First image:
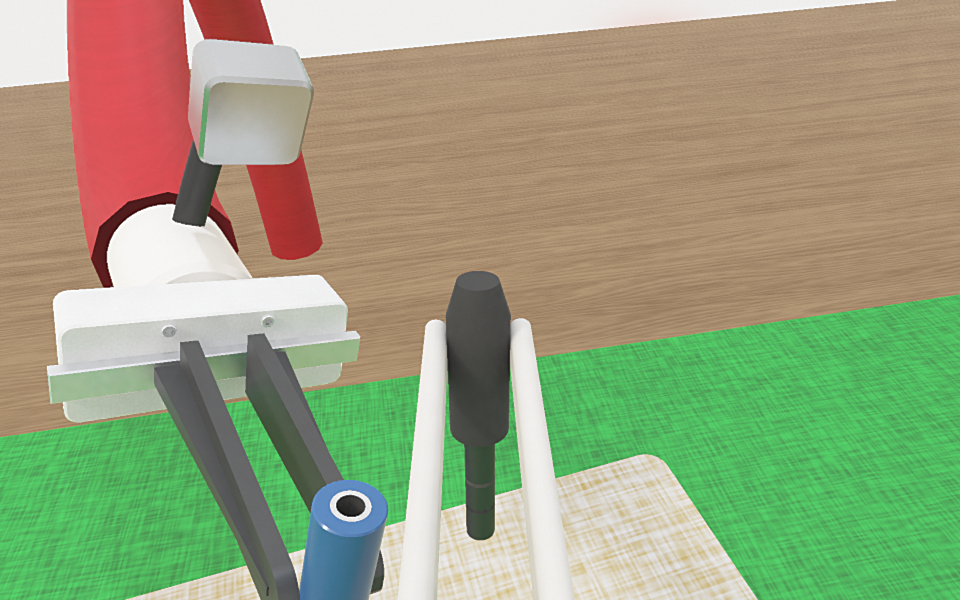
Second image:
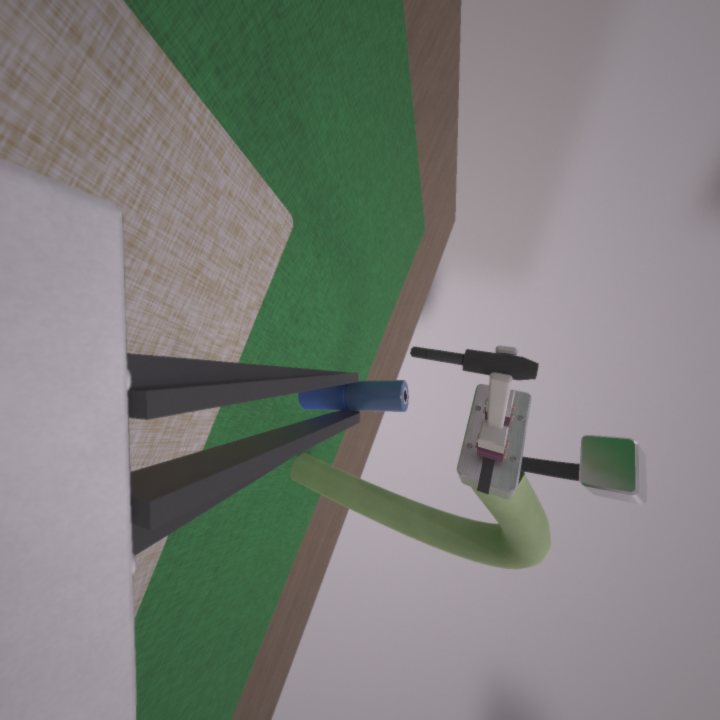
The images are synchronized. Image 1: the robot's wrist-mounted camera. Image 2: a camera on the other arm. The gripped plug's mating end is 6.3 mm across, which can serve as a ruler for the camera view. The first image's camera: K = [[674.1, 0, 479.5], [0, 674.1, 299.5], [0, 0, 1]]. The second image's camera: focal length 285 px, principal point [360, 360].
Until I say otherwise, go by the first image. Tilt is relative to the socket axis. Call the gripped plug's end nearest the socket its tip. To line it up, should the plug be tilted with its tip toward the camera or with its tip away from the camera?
Tilt it 3° with its tip toward the camera.

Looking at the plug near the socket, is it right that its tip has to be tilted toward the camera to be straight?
Yes

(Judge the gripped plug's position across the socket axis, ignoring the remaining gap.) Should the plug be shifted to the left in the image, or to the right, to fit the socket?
It should be shifted to the left.

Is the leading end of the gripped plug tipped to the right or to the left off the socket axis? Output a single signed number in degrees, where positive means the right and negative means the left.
+13
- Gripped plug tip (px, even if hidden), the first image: [480, 532]
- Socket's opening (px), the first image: [350, 505]
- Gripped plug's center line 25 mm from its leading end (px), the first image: [479, 446]
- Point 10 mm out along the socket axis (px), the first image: [357, 472]
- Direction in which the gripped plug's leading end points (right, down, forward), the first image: [0.01, 0.87, 0.48]
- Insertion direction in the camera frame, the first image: [-0.22, 0.86, 0.46]
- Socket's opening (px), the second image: [405, 395]
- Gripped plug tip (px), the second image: [411, 351]
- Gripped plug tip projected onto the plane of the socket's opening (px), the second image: [410, 351]
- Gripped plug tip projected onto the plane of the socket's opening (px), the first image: [479, 534]

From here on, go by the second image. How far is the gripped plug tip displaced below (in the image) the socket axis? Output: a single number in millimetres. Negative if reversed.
-24.6

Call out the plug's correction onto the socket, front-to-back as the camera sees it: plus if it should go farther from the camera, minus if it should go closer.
-16.2 mm

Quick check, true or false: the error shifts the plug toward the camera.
False
